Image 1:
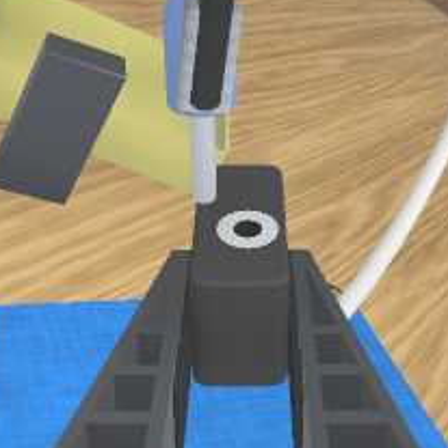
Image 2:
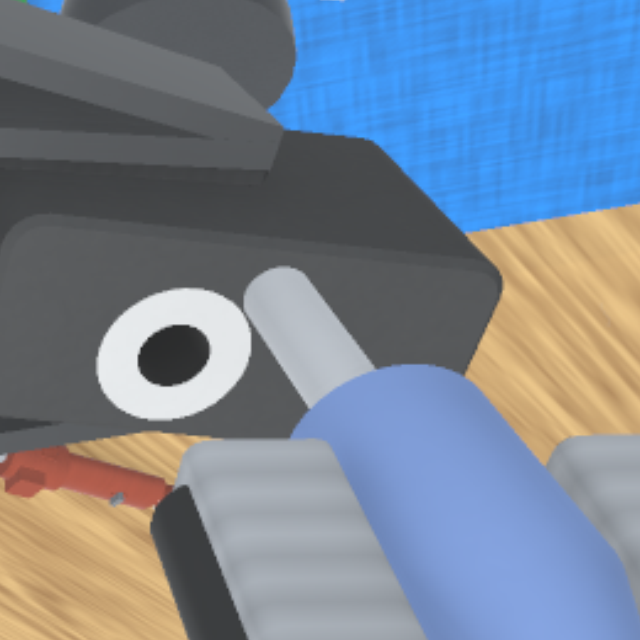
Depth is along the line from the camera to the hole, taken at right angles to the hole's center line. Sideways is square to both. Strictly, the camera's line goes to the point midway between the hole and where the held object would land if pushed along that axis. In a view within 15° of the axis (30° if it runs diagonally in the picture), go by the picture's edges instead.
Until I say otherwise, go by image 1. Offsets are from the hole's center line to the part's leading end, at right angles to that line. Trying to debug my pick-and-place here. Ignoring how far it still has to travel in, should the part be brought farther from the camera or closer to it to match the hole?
Closer

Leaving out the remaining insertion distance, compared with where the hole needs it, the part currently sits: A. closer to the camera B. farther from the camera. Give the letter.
B

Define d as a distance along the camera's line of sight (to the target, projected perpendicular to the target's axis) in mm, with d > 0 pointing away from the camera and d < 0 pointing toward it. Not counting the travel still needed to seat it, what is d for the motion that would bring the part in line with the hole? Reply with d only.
-3

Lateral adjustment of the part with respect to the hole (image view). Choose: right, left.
Right

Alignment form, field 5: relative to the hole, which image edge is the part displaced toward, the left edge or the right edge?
Left edge

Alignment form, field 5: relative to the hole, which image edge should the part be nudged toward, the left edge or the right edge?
Right edge
